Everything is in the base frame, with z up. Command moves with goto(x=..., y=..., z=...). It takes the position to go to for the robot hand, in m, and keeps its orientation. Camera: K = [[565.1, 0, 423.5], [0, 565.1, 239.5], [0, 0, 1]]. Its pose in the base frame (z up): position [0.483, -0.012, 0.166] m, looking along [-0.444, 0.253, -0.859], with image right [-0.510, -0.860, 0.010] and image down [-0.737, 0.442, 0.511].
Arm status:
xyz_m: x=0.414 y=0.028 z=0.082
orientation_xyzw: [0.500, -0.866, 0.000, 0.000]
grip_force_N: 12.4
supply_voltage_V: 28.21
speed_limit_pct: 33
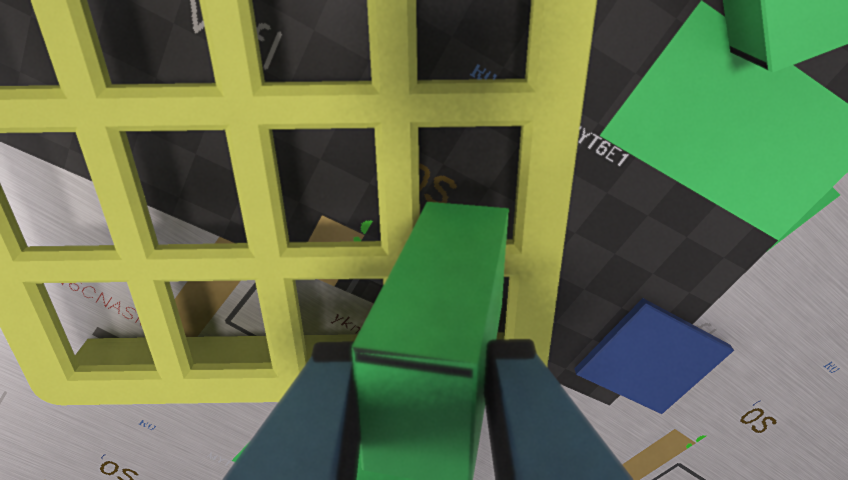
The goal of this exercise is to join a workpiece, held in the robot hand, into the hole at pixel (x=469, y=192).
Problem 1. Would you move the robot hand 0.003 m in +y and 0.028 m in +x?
goto(x=0.442, y=0.031, z=0.082)
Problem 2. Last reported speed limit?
33%
